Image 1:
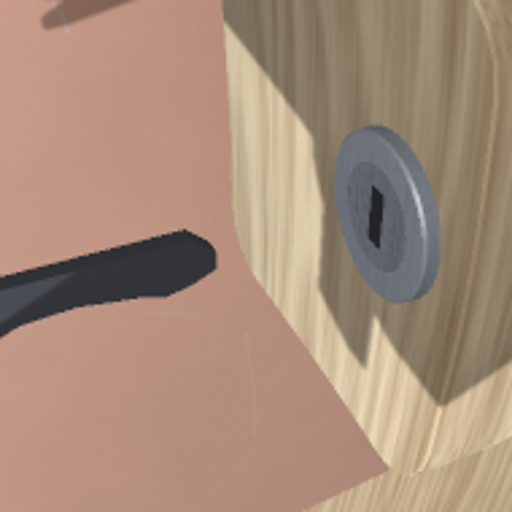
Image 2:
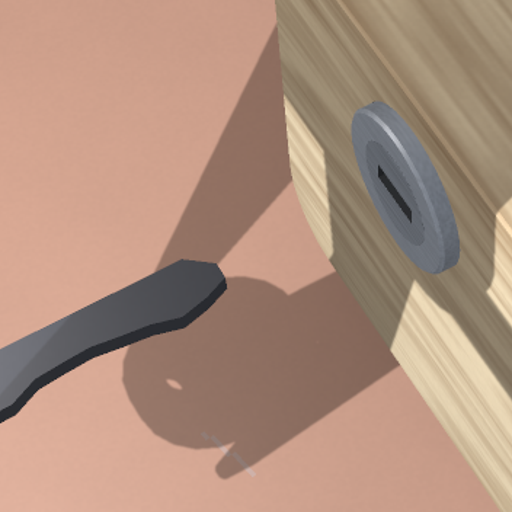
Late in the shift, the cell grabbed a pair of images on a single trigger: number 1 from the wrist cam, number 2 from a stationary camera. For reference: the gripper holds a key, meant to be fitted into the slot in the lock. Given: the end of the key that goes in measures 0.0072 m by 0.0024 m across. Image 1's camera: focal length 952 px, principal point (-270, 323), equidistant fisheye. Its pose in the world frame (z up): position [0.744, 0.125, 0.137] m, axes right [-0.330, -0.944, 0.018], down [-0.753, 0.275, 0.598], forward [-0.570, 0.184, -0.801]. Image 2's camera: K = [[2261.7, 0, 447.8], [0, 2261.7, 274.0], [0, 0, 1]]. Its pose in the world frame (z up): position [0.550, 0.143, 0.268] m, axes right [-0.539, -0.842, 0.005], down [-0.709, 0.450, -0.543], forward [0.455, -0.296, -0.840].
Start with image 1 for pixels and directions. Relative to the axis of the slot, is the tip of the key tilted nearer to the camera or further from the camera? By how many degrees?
1° nearer
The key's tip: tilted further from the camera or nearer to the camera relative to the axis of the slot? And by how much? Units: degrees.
1° nearer
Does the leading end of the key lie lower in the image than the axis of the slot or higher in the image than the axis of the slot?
Higher
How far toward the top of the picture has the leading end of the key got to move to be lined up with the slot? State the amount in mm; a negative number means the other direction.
-0.9
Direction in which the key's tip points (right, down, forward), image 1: [0.95, -0.24, -0.18]
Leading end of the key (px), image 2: (221, 275)
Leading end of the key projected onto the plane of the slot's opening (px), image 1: (373, 209)
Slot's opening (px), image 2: (394, 193)
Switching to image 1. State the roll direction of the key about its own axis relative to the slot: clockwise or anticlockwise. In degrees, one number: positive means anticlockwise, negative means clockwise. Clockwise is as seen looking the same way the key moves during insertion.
0
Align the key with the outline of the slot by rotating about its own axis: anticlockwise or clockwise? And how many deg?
0°
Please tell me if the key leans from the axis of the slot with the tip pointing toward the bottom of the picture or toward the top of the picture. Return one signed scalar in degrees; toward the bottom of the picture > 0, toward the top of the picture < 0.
1
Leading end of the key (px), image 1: (213, 255)
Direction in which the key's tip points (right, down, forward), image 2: [0.86, -0.44, 0.27]
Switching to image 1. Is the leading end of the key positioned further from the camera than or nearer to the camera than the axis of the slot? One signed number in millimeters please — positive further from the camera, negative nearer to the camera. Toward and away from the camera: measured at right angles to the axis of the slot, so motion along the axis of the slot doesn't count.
0.2
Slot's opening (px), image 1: (376, 217)
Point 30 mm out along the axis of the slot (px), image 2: (158, 308)
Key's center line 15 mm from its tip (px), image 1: (89, 287)
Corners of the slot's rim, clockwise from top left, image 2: (377, 162), (411, 210), (411, 224), (378, 177)
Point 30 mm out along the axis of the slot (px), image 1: (150, 281)
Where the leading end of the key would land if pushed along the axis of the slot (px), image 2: (392, 193)
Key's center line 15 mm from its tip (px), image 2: (100, 336)
